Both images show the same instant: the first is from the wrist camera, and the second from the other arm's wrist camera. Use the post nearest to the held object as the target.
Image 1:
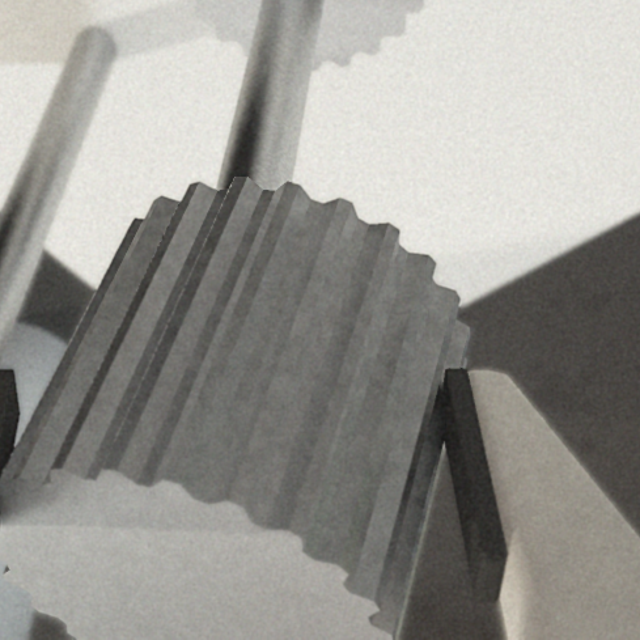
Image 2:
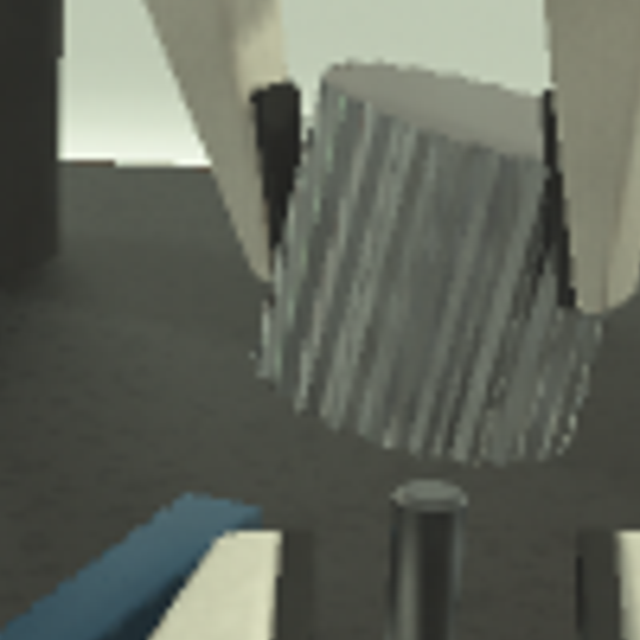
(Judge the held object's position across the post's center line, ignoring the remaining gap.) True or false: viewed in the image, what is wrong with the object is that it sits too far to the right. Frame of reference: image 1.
True
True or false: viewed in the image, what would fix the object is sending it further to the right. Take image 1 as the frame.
False
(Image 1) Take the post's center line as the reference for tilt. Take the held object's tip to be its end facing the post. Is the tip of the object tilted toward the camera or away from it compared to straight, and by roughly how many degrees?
Toward the camera, 6.9°
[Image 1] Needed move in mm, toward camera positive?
1 mm
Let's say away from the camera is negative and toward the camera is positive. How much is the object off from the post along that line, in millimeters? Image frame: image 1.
-1 mm
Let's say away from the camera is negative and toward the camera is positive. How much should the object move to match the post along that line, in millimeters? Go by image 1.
+1 mm
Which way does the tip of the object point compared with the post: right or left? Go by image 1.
Right
